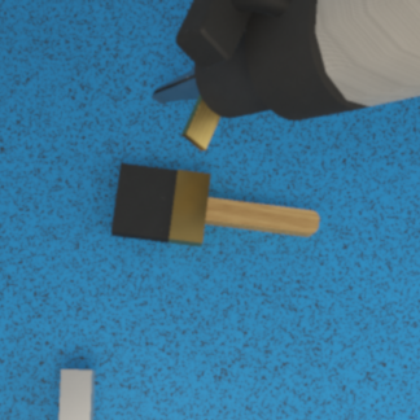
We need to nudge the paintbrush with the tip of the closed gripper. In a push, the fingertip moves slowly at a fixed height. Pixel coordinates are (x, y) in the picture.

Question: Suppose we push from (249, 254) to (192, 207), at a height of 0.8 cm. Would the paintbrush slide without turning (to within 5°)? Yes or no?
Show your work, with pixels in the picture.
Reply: In the picture, it goes mostly left.
The center of mass is at (195, 209).
The push's line passes through the center of mass.
Pushing left, through the center of mass, slides it with almost no turn.
Answer: Yes
